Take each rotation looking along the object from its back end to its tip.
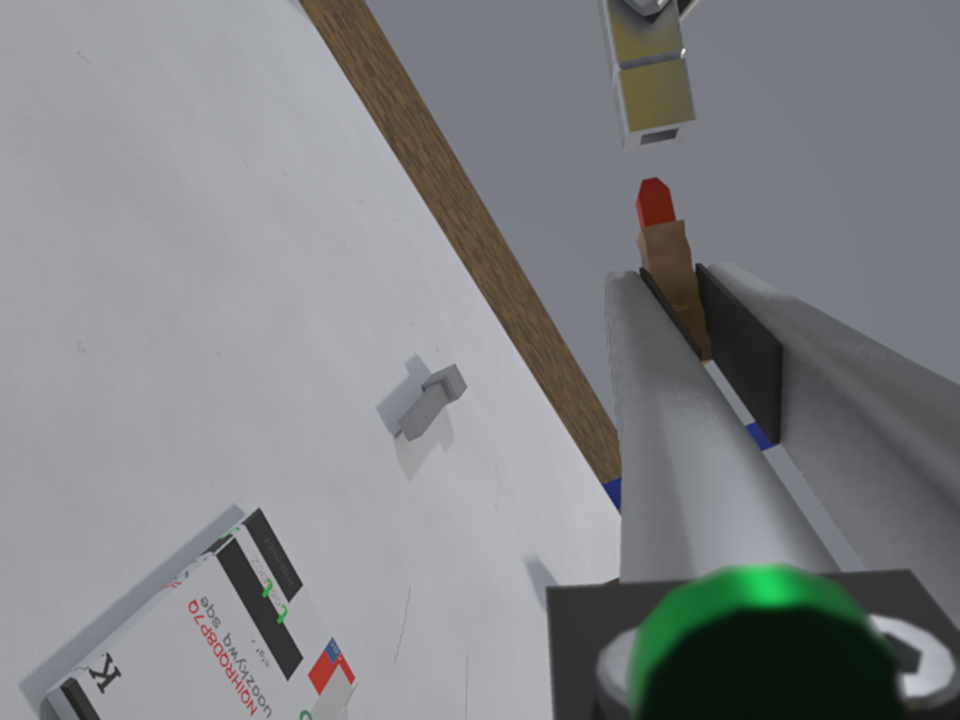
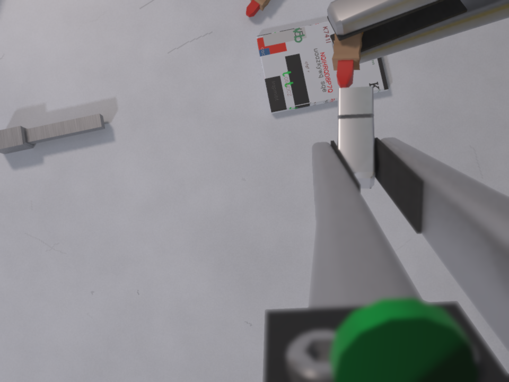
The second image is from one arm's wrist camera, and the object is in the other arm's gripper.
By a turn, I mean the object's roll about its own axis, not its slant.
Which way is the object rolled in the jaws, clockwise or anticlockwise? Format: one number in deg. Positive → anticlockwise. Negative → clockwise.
1
